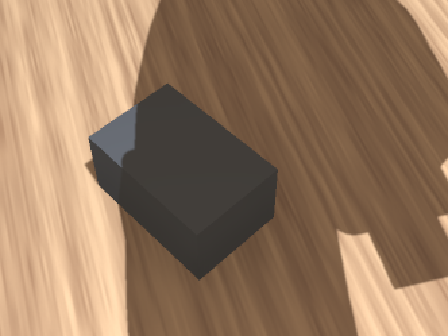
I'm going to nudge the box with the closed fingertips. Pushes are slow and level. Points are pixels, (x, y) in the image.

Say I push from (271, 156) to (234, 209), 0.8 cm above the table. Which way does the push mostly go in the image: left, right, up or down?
down

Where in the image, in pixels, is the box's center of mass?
(182, 177)

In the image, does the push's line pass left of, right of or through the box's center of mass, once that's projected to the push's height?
Right of it

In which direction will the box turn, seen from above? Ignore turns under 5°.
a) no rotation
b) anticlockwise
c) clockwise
c
